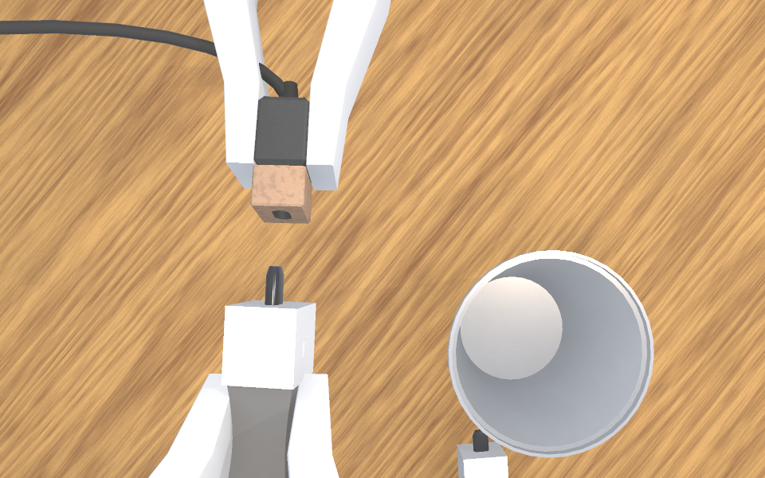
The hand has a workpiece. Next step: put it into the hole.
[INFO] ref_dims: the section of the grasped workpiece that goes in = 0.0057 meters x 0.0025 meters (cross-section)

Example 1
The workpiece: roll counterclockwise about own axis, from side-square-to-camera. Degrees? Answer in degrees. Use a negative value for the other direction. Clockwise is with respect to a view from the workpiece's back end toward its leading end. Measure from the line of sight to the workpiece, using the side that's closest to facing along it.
+17
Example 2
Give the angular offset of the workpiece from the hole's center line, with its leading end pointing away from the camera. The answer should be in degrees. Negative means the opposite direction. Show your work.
If it were straight, the workpiece would be seen about 80° from end-on
It's seen about 91° from end-on
Its back end leans 91 - 80 = 11° away from the camera, so its leading end points towards the camera
So: -11
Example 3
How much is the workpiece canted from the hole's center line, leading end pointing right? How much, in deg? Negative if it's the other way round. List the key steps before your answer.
Leading end at [275, 266]
30 mm back along its center line: [268, 422]
If it were straight, that would be at [265, 429]
The difference has a component of 2.7 px right
At about 5.47 px/mm, that's 2.7 / 5.47 = 0.5 mm
Its back end leans asin(0.5 / 30) = 1° that way, so its leading end points left
So: -1
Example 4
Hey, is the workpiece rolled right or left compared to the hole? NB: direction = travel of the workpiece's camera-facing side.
left
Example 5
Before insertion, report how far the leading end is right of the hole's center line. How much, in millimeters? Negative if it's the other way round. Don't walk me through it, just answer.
-0.6
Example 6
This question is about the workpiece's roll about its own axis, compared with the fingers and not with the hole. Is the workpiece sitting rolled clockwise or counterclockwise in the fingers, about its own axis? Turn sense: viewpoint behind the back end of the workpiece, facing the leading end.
counterclockwise
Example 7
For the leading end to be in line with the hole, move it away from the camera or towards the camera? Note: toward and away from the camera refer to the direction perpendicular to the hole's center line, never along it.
away
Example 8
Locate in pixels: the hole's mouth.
[282, 215]
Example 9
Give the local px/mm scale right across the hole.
4.9
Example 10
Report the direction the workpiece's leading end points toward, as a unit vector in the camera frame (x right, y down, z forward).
[0.04, -1.00, 0.05]
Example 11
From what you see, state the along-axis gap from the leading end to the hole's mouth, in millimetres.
11.6
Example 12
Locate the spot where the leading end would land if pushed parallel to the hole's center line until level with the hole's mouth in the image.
[279, 209]
